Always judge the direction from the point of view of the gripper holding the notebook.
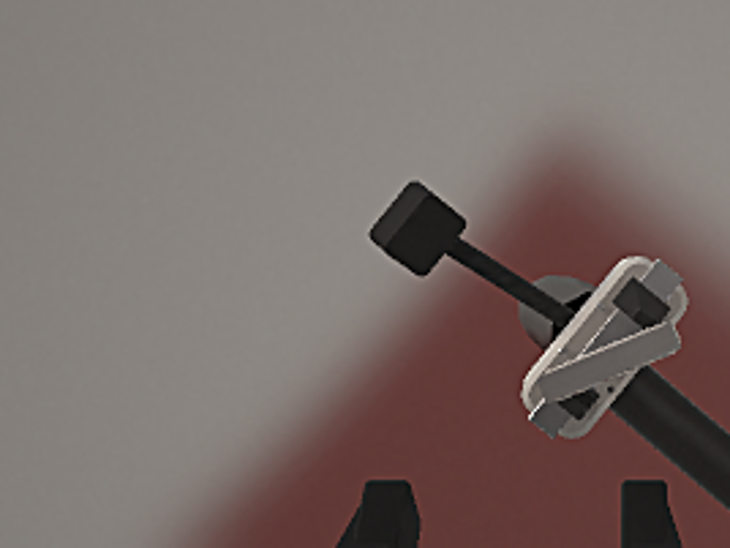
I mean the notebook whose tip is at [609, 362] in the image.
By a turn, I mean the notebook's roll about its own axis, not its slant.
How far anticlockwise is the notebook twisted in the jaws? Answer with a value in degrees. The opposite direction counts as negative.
28
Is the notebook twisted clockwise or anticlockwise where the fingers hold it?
Anticlockwise
